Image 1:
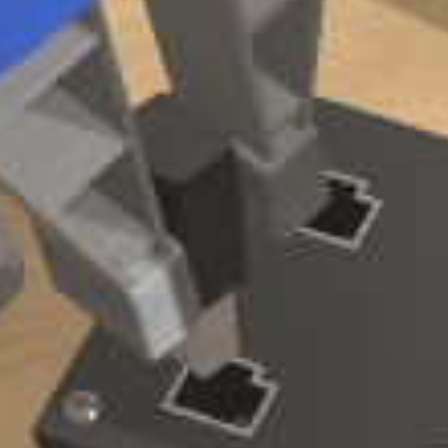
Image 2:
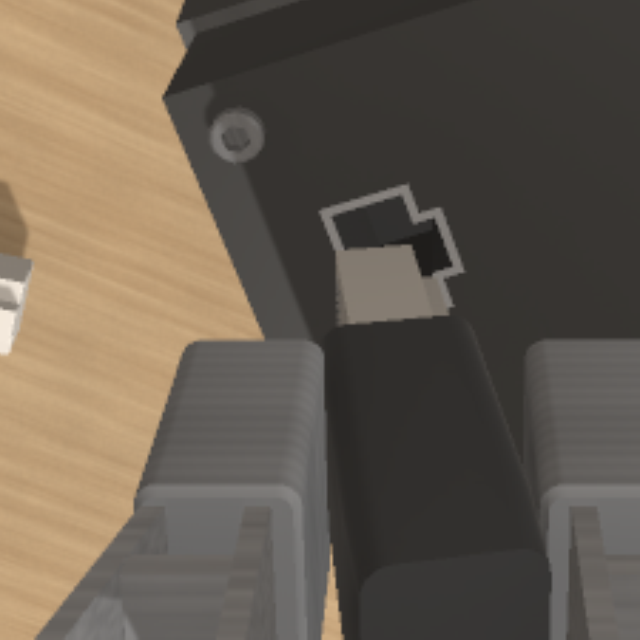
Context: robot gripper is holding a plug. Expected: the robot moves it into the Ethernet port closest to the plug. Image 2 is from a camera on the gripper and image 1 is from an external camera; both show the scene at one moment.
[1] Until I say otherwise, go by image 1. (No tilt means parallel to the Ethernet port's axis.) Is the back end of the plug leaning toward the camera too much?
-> No
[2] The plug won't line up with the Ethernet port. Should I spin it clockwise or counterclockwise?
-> Spin it 18° counterclockwise.
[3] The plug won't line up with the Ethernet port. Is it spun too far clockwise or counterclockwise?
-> It's spun 18° too far clockwise.
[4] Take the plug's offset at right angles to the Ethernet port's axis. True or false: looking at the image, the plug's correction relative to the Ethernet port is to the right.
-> True
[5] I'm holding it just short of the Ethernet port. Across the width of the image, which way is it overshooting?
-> To the left.
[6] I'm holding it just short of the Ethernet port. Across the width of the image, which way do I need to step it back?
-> To the right.
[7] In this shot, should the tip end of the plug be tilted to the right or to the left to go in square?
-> It should be tilted to the right.
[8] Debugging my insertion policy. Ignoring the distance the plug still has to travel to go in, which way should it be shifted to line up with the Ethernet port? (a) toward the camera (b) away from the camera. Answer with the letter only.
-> a
